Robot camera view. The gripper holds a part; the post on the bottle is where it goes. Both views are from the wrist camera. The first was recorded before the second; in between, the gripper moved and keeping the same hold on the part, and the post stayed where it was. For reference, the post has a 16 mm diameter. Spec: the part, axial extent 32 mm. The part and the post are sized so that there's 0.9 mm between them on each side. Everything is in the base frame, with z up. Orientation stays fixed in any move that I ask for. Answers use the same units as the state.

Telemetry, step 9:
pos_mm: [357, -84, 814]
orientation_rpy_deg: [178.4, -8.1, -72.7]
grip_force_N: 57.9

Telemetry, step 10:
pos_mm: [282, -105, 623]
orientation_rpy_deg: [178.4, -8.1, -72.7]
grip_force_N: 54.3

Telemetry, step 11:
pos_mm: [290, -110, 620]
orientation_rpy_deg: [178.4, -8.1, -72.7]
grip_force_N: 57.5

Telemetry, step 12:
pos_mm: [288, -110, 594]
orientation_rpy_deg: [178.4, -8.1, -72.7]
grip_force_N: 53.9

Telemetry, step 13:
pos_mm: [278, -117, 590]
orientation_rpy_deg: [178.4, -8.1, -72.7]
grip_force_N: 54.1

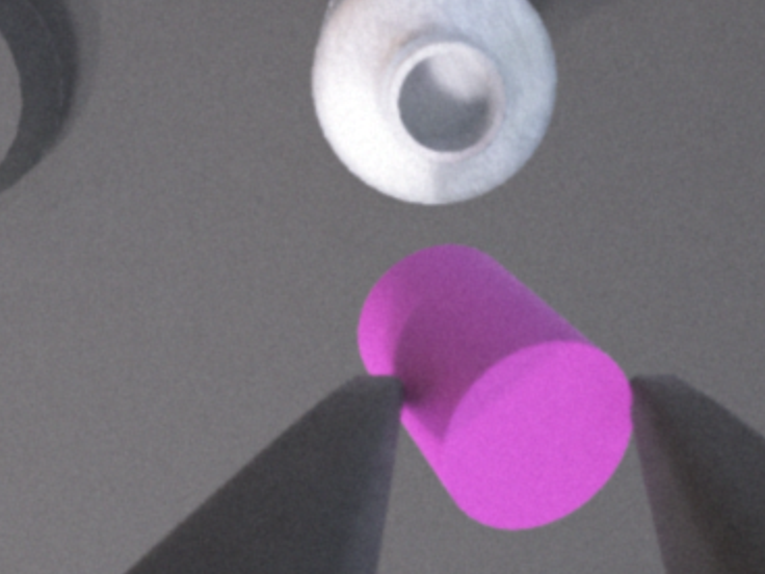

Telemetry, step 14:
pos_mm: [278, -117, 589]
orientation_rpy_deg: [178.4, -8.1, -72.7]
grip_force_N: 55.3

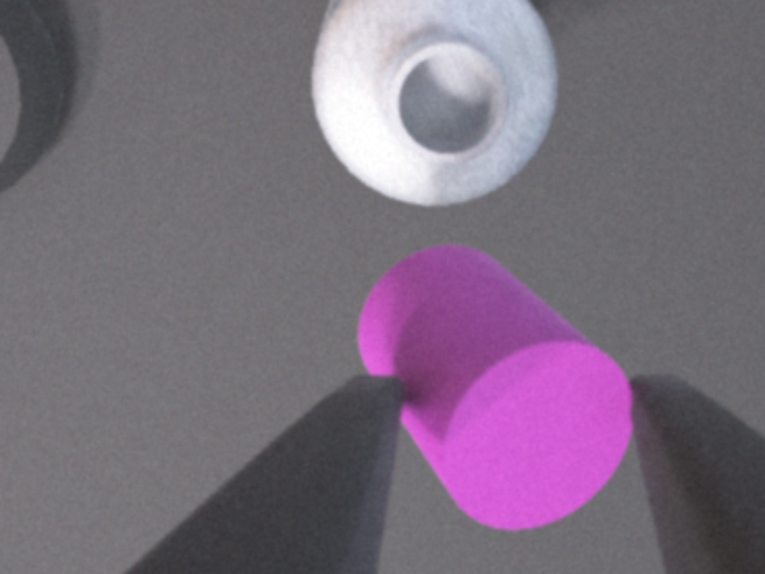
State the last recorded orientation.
[178.4, -8.1, -72.7]
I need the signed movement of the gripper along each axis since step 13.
[0, 0, -1]
